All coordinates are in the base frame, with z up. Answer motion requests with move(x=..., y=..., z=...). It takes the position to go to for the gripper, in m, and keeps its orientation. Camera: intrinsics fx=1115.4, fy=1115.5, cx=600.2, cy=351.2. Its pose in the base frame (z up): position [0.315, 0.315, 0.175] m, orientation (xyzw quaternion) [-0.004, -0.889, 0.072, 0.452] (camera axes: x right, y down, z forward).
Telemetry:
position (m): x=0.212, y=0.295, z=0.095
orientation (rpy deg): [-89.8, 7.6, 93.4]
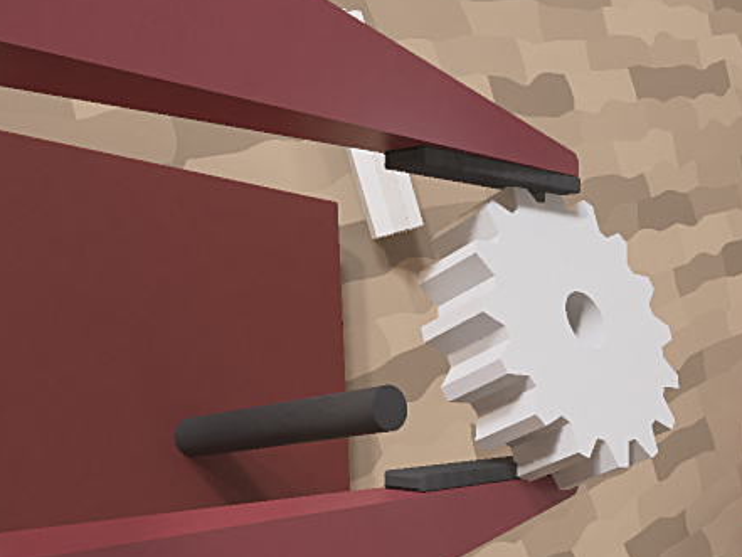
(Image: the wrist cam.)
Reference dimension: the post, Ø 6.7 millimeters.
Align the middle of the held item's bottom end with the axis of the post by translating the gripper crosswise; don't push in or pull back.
move(x=0.203, y=0.299, z=0.095)

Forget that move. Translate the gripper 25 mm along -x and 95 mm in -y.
move(x=0.187, y=0.200, z=0.095)

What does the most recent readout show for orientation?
[-89.8, 7.6, 93.4]
